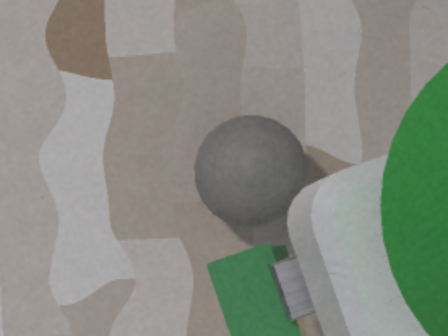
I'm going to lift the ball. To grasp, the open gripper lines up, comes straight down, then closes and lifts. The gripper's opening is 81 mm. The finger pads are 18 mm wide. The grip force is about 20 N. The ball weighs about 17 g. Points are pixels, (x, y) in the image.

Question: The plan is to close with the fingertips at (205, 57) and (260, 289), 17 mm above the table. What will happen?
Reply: It's held firmly, and lifts cleanly.
